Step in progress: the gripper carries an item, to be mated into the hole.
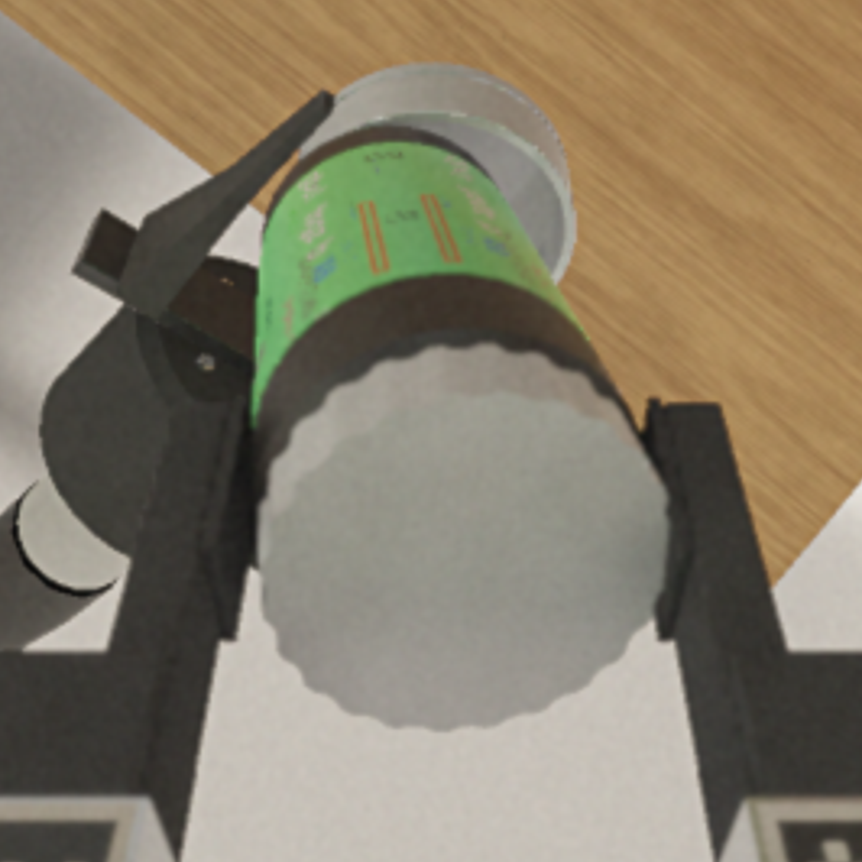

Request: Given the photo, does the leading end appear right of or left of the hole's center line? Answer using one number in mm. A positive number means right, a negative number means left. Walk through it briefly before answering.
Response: Leading end at (386, 243), hole at (431, 236)
Gap along the axis ≈ 9.7 mm
Pushed straight in, it lands at (388, 218)
Its miss has a component of 43.4 px left
Scale that way ≈ 4.21 px/mm
Offset = 43.4 / 4.21 = 10.3 mm
=> -10.3
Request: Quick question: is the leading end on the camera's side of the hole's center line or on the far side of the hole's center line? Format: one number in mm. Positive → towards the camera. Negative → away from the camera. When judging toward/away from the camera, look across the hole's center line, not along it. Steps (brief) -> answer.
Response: Leading end at (386, 243), hole at (431, 236)
Gap along the axis ≈ 9.7 mm
Pushed straight in, it lands at (388, 218)
Its miss has a component of 16.3 px towards the camera
Scale that way ≈ 3.35 px/mm
Offset = 16.3 / 3.35 = 4.9 mm
=> 4.9
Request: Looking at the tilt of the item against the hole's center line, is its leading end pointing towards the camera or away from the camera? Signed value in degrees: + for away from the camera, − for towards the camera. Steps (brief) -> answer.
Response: Leading end at (386, 243)
50 mm back along its center line: (412, 343)
If it were straight, that would be at (374, 404)
The difference has a component of 52.8 px towards the camera
At about 3.76 px/mm, that's 52.8 / 3.76 = 14.0 mm
Its tail end leans asin(14.0 / 50) = 16° that way, so its leading end points away from the camera
=> 16
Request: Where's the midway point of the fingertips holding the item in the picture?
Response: (447, 444)
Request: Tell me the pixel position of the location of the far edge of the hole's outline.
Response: (425, 334)
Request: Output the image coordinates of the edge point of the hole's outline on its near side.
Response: (438, 121)
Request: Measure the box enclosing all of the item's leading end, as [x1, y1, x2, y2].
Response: [269, 131, 499, 346]
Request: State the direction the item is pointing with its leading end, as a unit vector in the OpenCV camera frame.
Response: [-0.15, -0.38, 0.91]
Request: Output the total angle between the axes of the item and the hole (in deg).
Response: 18°
